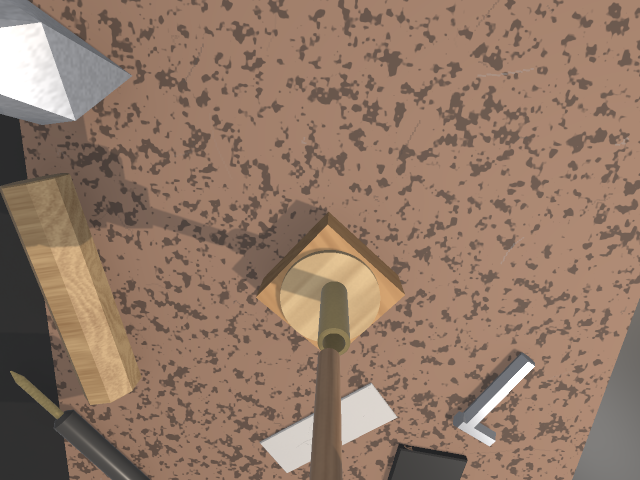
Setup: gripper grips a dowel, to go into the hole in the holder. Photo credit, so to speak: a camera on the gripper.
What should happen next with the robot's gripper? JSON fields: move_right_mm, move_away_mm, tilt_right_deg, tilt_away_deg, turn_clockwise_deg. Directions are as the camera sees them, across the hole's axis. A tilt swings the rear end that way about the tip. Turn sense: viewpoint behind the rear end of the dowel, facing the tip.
{"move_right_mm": 1.3, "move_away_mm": -0.6, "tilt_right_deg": 0, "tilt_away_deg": 0, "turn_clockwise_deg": 0}

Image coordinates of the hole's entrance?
(333, 343)

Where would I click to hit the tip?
(328, 357)

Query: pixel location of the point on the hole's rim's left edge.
(322, 343)

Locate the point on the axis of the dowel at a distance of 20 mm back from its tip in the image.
(327, 411)

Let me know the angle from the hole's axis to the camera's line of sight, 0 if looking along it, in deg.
33

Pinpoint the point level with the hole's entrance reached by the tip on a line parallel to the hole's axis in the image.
(329, 345)

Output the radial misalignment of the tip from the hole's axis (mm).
1
